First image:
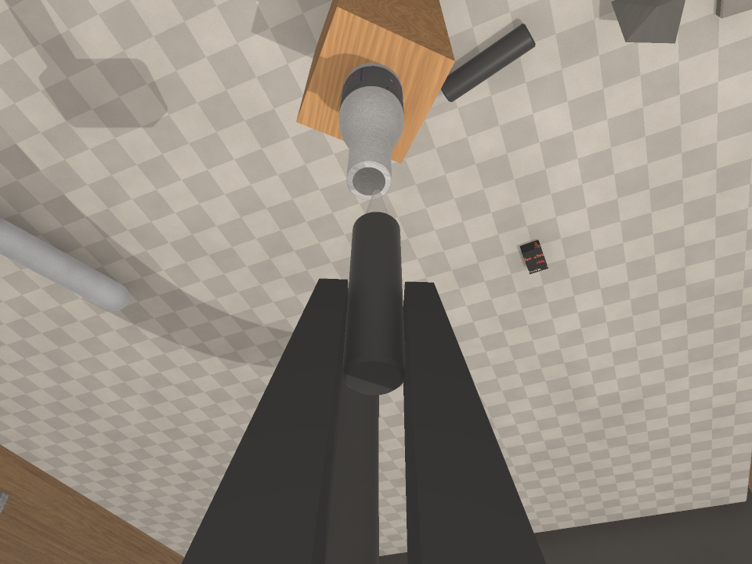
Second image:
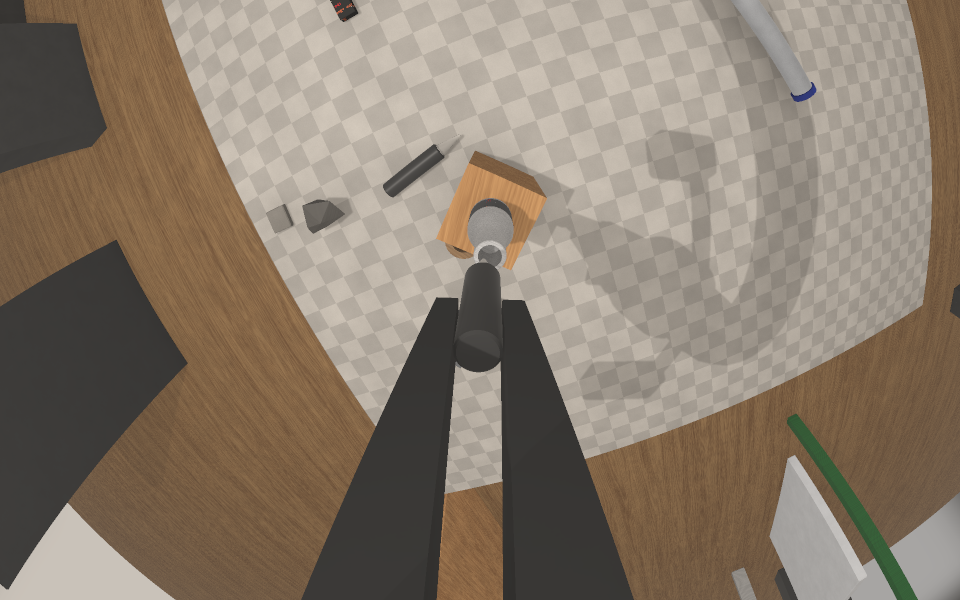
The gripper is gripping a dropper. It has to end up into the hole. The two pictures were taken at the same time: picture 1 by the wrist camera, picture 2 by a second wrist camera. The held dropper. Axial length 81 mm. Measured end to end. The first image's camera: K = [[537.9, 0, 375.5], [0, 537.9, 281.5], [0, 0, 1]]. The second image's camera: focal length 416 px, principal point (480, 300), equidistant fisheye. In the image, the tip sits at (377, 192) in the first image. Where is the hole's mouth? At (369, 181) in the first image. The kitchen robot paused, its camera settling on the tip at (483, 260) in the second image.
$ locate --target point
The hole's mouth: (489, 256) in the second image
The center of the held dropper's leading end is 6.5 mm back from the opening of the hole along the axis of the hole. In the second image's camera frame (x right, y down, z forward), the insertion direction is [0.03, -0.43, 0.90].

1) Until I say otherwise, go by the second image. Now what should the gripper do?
Shift the dropper 0.0030 m to the right. Then slide it straight in.
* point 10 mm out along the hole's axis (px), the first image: (368, 197)
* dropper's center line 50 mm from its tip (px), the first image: (375, 289)
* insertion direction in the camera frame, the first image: [0.01, -0.67, 0.74]
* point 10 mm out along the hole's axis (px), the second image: (489, 263)
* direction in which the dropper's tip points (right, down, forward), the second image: [0.03, -0.43, 0.90]
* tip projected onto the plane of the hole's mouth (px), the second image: (483, 256)
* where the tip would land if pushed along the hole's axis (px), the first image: (377, 182)
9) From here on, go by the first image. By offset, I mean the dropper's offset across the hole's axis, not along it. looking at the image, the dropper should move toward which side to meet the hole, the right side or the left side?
the left side
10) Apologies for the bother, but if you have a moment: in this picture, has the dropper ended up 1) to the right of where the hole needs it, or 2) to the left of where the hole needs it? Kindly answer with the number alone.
1
